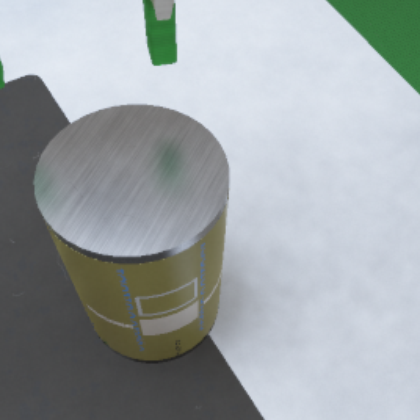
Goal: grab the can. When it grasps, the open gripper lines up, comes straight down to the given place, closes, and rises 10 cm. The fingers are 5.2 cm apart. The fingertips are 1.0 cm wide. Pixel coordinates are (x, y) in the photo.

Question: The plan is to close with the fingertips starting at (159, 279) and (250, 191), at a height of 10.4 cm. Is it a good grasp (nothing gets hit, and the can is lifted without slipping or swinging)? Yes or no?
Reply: No
